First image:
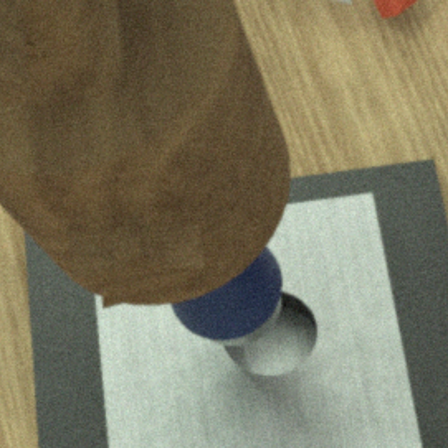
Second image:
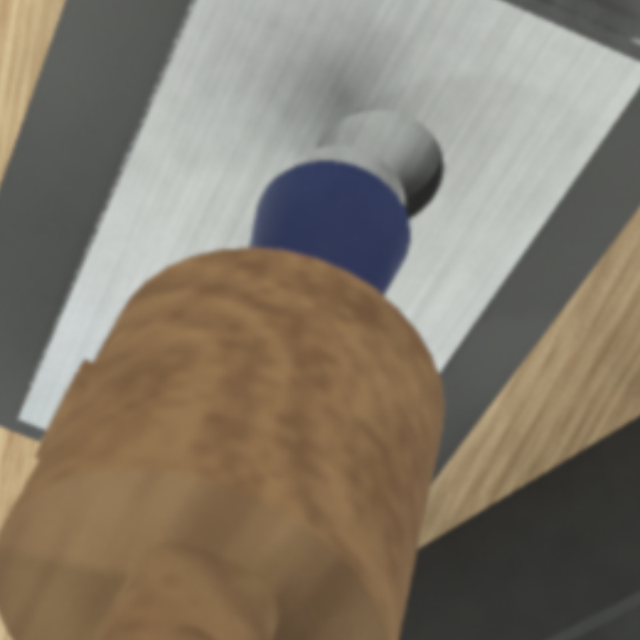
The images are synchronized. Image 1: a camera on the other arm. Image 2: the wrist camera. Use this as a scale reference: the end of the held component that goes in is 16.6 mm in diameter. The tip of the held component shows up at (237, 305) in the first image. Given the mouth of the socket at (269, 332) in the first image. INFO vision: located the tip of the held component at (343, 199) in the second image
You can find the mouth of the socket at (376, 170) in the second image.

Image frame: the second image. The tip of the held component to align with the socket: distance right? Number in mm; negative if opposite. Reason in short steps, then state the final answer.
Tip at (343, 199), socket at (376, 170)
Gap along the axis ≈ 11.8 mm
Pushed straight in, it lands at (345, 156)
Its miss has a component of 31.3 px left
Scale that way ≈ 7.26 px/mm
Offset = 31.3 / 7.26 = 4.3 mm
=> 4.3

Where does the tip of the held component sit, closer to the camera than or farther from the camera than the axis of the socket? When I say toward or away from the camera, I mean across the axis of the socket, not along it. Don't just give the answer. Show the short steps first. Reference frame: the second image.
The second image: tip at (343, 199), socket at (376, 170)
The first image: tip at (237, 305), socket at (269, 332)
Let g be the gap along the axis, d the offset away from the second image's camera, and s the offset to the right in the second image
s ≈ -4.3 mm
In the second image it looks 3.7 mm out along the axis: 0.48 g + 0.88 d + 0.02 s = 3.7
In the first image it looks 5.8 mm out along the axis: 0.46 g - 0.82 d + 0.33 s = 5.8
Solving: g = 11.8 mm, d = -2.2 mm
=> closer
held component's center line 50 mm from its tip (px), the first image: (145, 157)
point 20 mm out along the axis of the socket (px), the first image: (259, 279)
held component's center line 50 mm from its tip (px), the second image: (254, 435)
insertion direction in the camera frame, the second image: [0.15, -0.63, 0.76]
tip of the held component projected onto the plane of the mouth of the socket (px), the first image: (244, 334)
